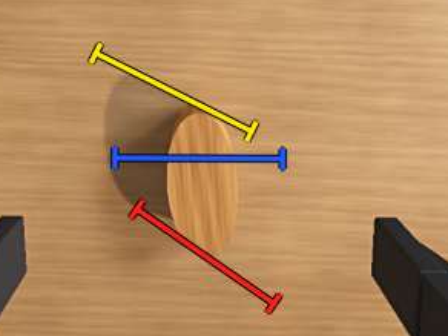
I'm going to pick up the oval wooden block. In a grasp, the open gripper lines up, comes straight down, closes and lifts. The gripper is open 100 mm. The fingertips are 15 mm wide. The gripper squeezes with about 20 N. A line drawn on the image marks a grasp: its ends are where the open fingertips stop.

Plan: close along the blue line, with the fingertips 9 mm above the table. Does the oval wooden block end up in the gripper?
Yes.
